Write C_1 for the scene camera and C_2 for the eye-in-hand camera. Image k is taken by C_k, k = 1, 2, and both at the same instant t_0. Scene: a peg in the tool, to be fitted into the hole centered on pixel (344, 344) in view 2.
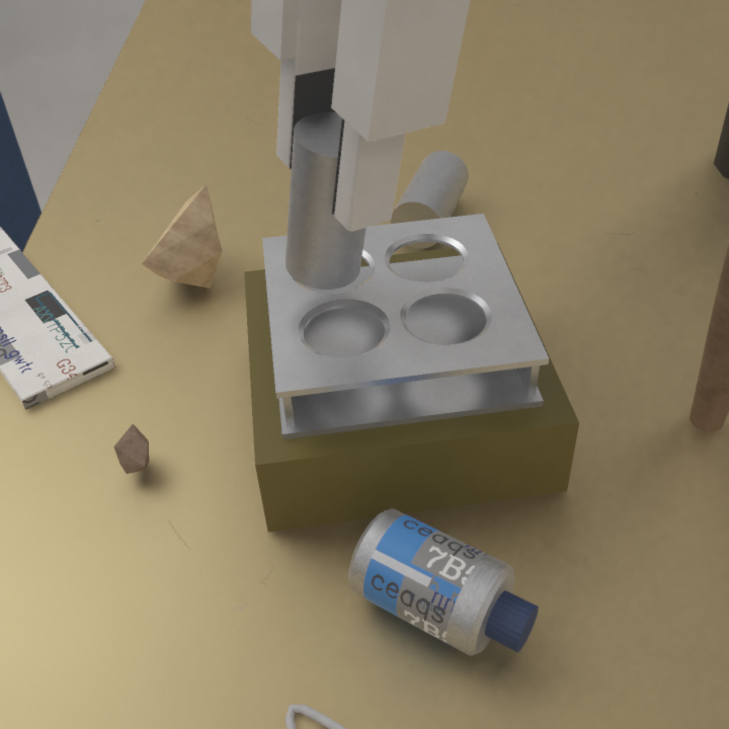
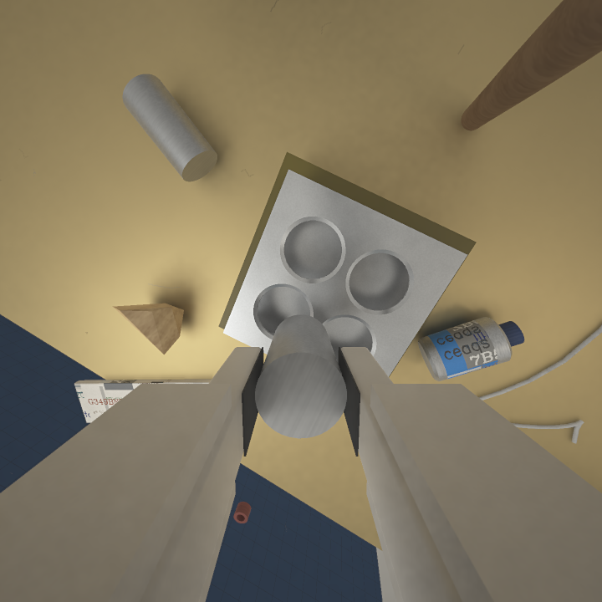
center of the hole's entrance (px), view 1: [344, 327]
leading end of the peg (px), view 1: [322, 264]
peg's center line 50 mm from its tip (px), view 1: [334, 158]
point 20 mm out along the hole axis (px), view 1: [341, 286]
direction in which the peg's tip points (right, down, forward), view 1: [-0.11, 0.70, 0.71]
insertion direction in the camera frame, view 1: [0.04, 0.74, 0.67]
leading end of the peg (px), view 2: [300, 341]
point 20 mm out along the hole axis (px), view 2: [345, 359]
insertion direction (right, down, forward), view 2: [0.14, -0.25, 0.96]
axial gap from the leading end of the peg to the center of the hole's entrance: 13.6 mm
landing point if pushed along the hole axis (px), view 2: [304, 332]
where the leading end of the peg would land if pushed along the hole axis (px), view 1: [325, 291]
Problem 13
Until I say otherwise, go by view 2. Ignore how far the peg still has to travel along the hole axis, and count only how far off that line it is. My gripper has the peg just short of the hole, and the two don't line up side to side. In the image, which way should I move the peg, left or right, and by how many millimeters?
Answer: Right, 24.9 mm
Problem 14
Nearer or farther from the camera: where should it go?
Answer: farther
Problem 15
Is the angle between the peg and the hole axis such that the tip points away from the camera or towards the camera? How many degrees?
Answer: away, 7°
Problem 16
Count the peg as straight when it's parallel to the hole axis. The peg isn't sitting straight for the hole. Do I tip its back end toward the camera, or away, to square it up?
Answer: Away
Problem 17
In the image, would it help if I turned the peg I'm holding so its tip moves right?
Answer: Yes
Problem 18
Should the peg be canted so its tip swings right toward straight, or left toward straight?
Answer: Right
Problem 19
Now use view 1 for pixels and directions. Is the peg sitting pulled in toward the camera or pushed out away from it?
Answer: Pushed out away from the camera, 24.3 mm.
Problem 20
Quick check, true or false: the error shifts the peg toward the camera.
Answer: False
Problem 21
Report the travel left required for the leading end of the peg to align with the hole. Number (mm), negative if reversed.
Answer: -6.3
